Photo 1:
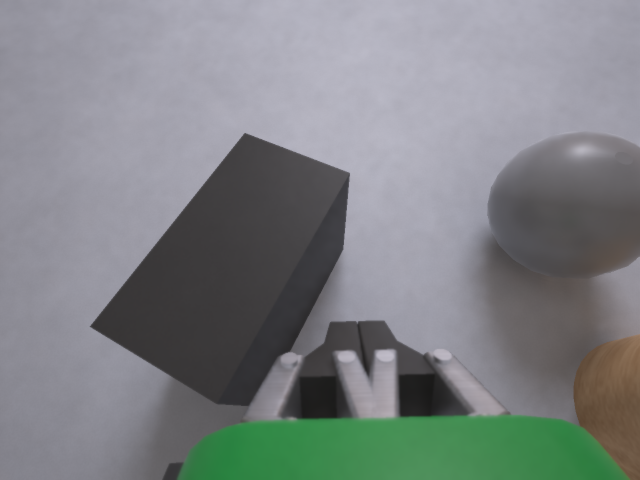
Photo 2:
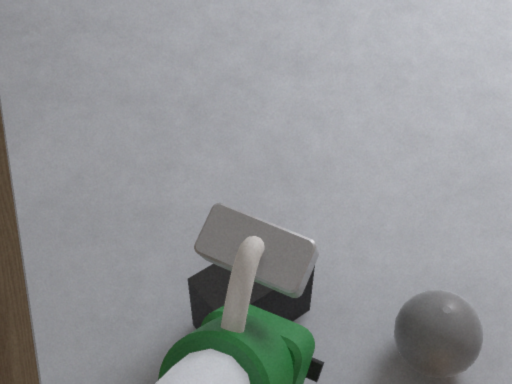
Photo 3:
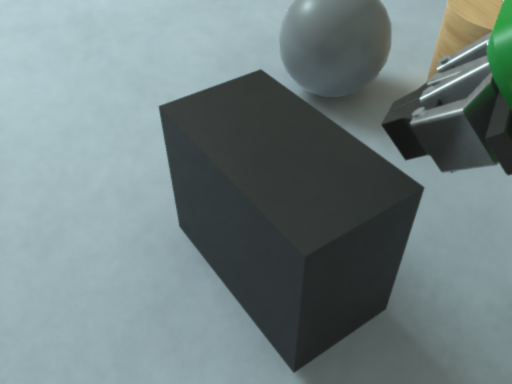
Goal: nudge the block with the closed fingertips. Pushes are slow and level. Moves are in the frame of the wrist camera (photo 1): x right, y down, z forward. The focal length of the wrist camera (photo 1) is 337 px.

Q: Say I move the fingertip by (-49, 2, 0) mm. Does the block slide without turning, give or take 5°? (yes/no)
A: no

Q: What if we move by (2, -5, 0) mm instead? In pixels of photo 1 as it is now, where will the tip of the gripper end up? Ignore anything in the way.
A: (362, 330)

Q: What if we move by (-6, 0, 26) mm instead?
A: (336, 323)

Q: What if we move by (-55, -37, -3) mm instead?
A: (189, 235)

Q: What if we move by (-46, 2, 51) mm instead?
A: (250, 316)
